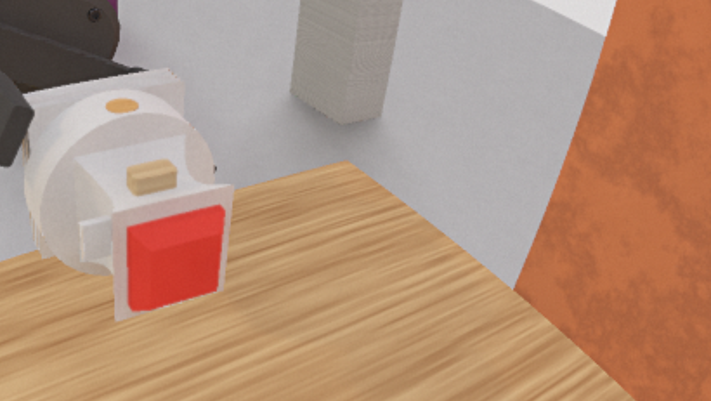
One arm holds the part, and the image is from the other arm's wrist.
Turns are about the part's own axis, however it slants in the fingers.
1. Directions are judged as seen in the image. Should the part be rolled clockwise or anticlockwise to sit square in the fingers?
clockwise

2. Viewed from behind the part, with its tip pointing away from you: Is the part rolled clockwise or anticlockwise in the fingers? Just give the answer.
clockwise

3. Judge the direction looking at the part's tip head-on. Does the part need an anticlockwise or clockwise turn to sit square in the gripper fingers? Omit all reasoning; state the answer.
clockwise

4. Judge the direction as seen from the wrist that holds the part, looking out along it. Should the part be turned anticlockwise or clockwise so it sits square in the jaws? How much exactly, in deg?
anticlockwise, 29°
